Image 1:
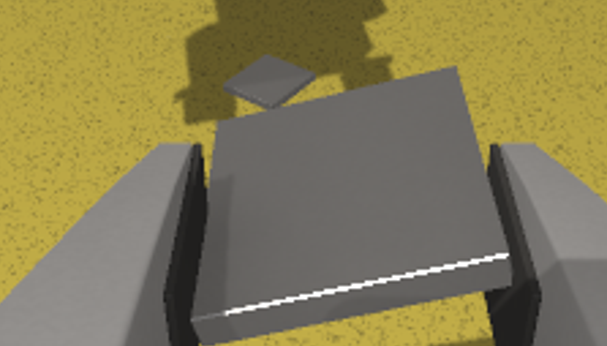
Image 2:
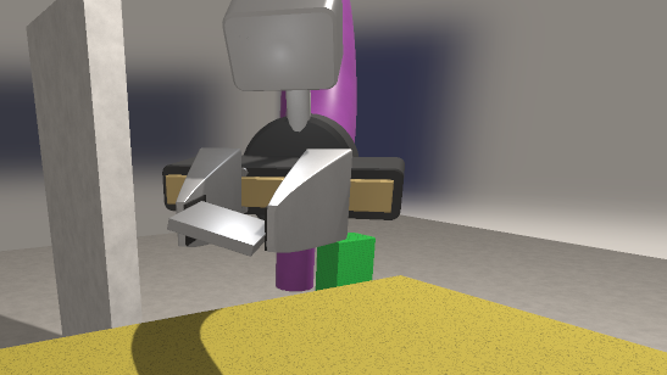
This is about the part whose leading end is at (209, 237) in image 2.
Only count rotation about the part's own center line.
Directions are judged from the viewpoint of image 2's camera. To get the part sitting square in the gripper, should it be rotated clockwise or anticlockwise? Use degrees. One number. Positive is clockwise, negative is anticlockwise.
-15
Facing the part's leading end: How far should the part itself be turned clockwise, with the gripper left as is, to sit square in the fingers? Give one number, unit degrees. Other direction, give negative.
-15
